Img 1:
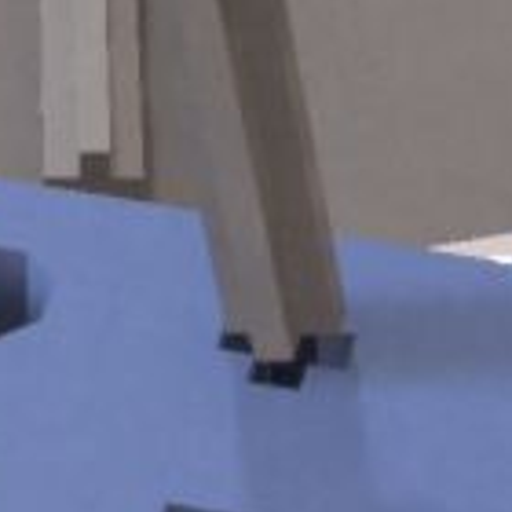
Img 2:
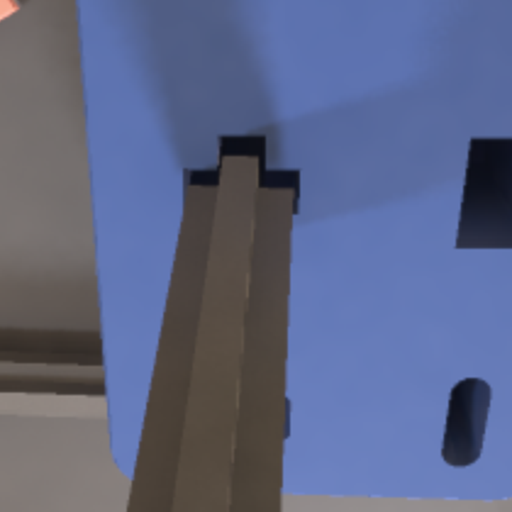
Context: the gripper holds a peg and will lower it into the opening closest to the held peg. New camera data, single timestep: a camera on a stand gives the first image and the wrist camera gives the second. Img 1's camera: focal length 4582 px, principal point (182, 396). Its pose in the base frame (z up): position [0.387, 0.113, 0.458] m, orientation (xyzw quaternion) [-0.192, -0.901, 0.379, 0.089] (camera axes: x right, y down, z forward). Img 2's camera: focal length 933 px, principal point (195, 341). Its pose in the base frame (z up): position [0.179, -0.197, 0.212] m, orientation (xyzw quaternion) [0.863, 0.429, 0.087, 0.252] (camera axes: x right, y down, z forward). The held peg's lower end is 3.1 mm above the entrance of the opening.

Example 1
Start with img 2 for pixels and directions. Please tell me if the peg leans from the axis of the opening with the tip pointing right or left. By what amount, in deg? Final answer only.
1° right
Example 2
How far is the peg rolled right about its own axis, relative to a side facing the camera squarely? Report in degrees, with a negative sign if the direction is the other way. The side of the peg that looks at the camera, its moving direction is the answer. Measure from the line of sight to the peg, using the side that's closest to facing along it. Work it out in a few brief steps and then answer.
Across its tip, its midline runs from (188, 199) to (292, 203)
Square to the camera, that would run from (188, 196) to (292, 207)
So it's rolled about 5° left
So: -5
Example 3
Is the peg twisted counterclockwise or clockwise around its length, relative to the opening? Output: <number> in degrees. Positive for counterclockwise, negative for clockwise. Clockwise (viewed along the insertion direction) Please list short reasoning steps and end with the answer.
Across its tip, its midline runs from (188, 199) to (292, 203)
Matched to the opening, that would run from (188, 200) to (292, 203)
So it's rolled about 1° clockwise
So: -1
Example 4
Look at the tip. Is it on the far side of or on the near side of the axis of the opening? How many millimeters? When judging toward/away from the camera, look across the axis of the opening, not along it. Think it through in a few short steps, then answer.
Img 2: tip at (240, 201), opening at (240, 192)
Img 1: tip at (286, 322), opening at (286, 341)
Let g be the gap along the axis, d the offset away from img 2's camera, and s the offset to the right in img 2
s ≈ 0.0 mm
In img 2 it looks 1.2 mm out along the axis: 0.37 g + 0.93 d = 1.2
In img 1 it looks 2.2 mm out along the axis: 0.73 g + 0.16 d - 0.67 s = 2.2
Solving: g = 3.0 mm, d = 0.1 mm
So: 0.1 mm to the far side
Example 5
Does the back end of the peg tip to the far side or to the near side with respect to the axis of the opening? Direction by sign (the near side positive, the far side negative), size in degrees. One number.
-12
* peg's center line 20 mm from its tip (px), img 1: (257, 183)
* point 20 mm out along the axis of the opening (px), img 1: (292, 211)
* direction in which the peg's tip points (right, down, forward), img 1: [0.18, 0.76, 0.63]
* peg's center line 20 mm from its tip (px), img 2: (228, 302)
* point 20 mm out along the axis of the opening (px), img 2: (236, 258)
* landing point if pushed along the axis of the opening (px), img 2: (240, 192)
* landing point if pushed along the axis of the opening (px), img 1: (285, 341)
